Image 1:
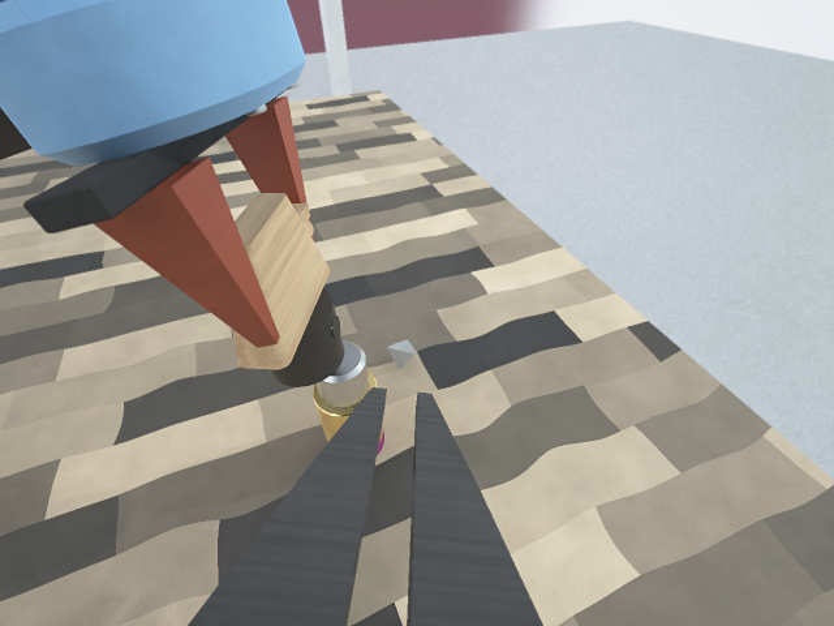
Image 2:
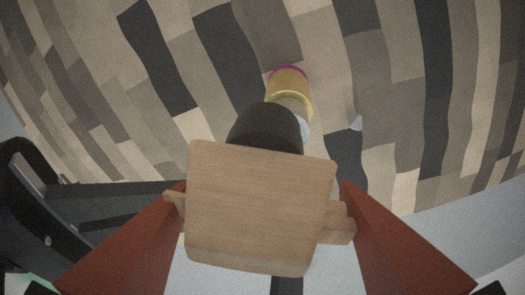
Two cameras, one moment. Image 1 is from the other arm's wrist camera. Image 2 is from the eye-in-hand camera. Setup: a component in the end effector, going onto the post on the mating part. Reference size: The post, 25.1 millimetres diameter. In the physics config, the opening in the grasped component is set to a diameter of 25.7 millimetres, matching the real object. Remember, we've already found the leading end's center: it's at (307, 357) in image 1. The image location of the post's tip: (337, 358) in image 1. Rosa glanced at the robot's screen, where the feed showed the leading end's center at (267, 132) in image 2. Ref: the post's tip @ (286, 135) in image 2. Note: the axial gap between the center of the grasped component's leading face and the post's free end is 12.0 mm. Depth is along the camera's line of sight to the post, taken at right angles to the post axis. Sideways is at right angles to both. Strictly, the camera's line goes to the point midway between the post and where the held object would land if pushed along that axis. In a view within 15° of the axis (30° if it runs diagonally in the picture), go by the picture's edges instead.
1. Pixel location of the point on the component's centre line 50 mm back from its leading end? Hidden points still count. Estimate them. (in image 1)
(269, 259)
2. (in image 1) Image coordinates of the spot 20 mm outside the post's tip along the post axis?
(330, 327)
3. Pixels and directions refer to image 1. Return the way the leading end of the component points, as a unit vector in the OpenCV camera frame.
[0.07, 0.72, 0.69]
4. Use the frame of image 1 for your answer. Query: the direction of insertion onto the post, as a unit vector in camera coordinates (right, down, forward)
[0.02, 0.72, 0.69]
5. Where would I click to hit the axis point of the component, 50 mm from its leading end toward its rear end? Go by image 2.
(253, 218)
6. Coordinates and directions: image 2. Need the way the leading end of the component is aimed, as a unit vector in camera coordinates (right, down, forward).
[0.11, -0.58, 0.81]
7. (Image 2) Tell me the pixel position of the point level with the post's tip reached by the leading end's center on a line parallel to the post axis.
(269, 118)
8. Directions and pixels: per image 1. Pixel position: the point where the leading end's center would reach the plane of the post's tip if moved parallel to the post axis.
(313, 375)
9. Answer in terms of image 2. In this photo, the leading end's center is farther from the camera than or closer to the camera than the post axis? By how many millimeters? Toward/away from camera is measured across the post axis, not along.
closer, 9.3 mm
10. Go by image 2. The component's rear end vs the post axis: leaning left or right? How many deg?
right, 0.1 degrees
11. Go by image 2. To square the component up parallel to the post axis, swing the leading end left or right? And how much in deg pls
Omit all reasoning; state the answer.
right, 0.1 degrees
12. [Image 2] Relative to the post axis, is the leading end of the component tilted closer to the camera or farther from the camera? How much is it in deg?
farther, 3.0 degrees
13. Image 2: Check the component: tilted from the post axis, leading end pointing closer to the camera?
no
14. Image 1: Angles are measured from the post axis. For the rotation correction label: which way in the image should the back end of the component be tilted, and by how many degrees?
Right, 2.7°
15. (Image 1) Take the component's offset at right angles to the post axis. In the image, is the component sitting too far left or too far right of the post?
Left
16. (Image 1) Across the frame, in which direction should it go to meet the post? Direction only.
right
